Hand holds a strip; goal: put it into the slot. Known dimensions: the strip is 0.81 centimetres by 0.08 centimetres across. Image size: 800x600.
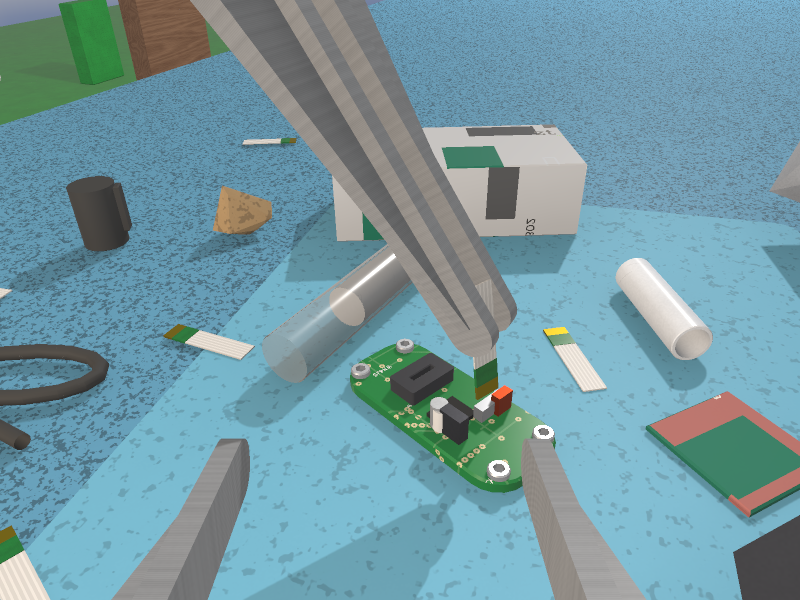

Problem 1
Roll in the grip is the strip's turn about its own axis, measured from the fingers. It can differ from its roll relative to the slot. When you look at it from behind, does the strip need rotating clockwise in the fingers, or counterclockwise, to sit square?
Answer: counterclockwise

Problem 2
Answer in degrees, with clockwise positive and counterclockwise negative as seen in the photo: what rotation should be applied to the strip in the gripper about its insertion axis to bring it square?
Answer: -21°

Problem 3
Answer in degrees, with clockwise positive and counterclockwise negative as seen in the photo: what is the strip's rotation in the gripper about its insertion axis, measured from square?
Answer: +21°

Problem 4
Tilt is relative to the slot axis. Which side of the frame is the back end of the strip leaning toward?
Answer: Left

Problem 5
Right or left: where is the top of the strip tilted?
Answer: left

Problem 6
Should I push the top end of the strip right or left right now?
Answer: Right

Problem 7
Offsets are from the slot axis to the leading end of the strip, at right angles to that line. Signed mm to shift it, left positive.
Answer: 19.4 mm

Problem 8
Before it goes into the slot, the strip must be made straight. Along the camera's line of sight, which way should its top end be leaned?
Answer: Toward the camera

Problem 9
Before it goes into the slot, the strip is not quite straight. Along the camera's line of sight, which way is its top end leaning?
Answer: Away from the camera

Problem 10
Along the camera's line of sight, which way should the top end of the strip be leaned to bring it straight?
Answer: Toward the camera

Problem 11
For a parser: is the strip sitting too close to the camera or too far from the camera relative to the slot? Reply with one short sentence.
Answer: It is too close to the camera.
